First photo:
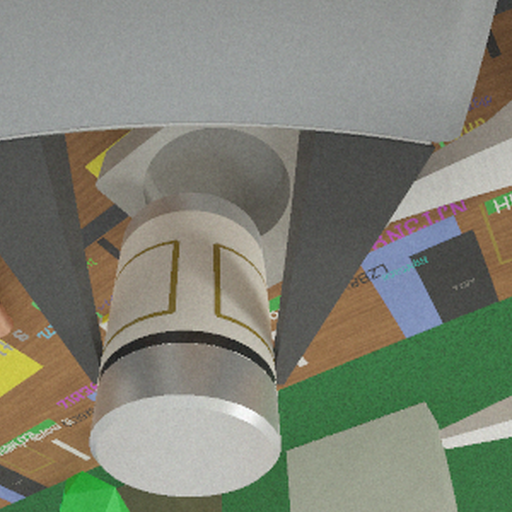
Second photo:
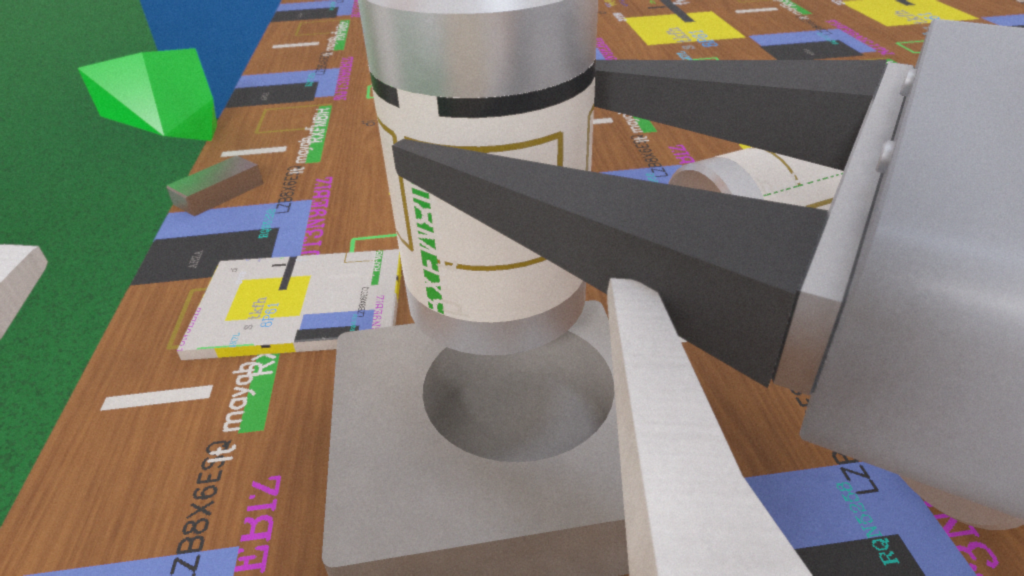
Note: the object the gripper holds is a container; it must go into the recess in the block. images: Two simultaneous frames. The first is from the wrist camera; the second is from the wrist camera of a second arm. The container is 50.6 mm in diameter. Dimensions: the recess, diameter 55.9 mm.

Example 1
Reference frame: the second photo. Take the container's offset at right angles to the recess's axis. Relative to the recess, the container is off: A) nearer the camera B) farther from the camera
B

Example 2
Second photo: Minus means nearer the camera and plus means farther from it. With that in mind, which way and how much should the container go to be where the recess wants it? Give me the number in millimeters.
-13.8 mm

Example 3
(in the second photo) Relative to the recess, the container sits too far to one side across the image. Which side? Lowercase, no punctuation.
left

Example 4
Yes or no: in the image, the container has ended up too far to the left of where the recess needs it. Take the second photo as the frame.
Yes

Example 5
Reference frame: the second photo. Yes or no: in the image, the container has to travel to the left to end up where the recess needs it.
No
